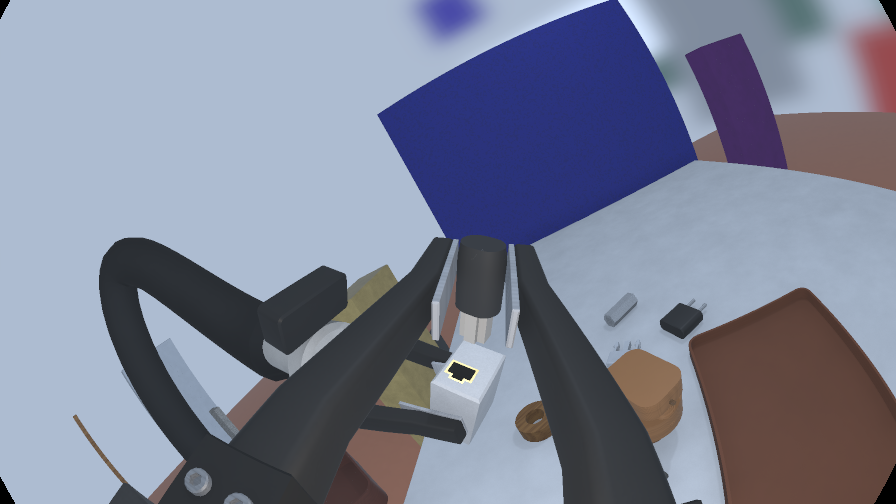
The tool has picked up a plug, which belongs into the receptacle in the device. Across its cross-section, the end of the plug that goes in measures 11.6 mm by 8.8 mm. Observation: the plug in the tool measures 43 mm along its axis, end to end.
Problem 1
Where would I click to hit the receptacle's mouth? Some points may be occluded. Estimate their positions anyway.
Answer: [461, 371]
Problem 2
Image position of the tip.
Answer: [474, 335]
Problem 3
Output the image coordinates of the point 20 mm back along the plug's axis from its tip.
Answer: [478, 296]
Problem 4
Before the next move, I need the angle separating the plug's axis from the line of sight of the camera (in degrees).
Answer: 49
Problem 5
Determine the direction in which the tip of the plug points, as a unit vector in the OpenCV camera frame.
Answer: [-0.02, 0.91, 0.42]
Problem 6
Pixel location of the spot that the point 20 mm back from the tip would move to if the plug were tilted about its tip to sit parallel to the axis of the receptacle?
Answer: [480, 298]
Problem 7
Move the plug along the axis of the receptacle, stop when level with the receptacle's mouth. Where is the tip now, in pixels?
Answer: [468, 375]
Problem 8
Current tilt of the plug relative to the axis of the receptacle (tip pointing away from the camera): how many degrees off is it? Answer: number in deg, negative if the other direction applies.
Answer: -3
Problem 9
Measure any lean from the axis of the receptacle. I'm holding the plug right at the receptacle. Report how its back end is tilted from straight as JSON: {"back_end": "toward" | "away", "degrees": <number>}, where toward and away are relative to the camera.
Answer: {"back_end": "away", "degrees": 3}
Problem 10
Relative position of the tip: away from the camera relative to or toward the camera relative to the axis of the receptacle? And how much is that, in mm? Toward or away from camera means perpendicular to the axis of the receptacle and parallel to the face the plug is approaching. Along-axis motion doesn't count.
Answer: 2 mm toward
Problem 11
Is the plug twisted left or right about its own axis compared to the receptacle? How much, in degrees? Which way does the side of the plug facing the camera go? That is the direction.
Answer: 3° left
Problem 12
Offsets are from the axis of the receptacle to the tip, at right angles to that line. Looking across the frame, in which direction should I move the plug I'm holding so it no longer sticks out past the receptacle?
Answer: To the left.
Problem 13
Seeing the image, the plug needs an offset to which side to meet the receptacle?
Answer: The left
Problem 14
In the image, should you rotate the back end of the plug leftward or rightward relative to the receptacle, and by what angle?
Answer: Rightward, 2°
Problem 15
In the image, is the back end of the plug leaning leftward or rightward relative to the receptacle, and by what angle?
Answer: Leftward, 2°
